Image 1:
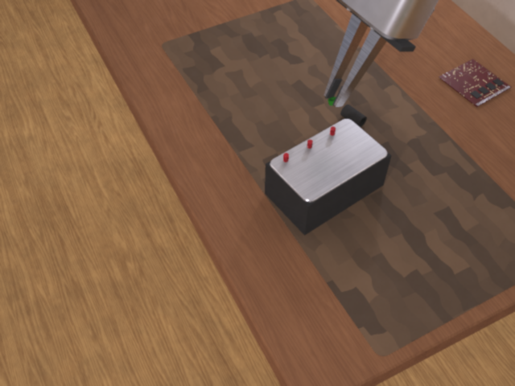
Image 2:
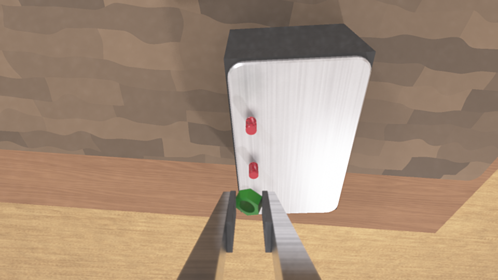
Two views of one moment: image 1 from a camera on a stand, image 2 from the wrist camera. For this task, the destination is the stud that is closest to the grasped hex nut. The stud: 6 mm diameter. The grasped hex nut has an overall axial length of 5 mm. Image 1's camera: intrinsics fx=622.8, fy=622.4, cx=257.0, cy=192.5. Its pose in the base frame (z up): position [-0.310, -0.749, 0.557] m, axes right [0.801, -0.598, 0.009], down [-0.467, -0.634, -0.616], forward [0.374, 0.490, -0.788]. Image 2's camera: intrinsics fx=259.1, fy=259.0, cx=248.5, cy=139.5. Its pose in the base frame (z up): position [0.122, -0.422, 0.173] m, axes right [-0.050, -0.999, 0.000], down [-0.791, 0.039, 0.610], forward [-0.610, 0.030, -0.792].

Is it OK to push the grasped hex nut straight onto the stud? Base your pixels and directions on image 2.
Not yet. Tilt the grasped hex nut's rear end 22° right, pivoting on its leading end. Shift the grasped hex nut 4.8 mm towards the camera. Then guide it straight on.
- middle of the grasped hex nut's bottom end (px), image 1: (333, 103)
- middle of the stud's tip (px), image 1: (333, 128)
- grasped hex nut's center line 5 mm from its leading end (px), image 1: (332, 99)
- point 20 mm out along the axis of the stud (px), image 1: (335, 115)
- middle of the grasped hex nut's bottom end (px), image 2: (251, 197)
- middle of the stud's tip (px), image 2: (251, 130)
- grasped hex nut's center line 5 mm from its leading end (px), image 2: (246, 206)
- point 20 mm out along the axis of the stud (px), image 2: (251, 156)
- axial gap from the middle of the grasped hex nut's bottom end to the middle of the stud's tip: 39.4 mm
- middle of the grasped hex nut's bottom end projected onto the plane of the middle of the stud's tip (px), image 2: (250, 138)
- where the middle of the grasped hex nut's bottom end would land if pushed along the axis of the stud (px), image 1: (329, 129)
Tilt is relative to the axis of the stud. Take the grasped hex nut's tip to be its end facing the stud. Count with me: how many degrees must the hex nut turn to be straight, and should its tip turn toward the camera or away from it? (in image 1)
16 degrees, away from the camera.
